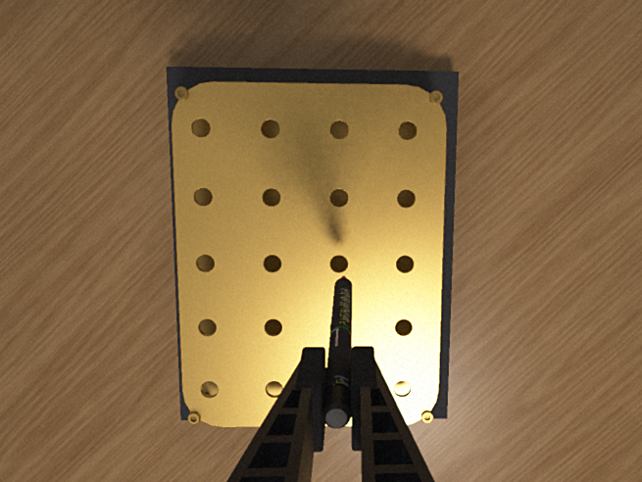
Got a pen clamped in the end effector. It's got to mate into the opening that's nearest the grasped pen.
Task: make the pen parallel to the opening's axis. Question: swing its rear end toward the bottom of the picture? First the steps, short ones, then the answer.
Leading end at (343, 275)
50 mm back along its center line: (341, 323)
If it were straight, that would be at (341, 309)
The difference has a component of 14.3 px toward the bottom of the picture
At about 2.76 px/mm, that's 14.3 / 2.76 = 5.2 mm
Its rear end leans asin(5.2 / 50) = 6° that way, so its leading end points toward the top of the picture
Answer: No
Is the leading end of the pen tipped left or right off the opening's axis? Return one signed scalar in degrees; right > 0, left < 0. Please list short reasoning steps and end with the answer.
Leading end at (343, 275)
50 mm back along its center line: (341, 323)
If it were straight, that would be at (341, 309)
The difference has a component of 0.4 px left
At about 2.87 px/mm, that's 0.4 / 2.87 = 0.1 mm
Its rear end leans asin(0.1 / 50) = 0° that way
Answer: 0
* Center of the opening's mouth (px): (338, 264)
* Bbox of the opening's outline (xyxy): [330, 255, 347, 272]
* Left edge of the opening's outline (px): (330, 264)
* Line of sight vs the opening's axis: 13°
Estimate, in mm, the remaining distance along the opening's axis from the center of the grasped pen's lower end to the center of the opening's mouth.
Hard to tell when looking along the axis: roughly 0 to 23 mm. A side view would settle it.
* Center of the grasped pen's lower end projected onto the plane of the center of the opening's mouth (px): (344, 266)
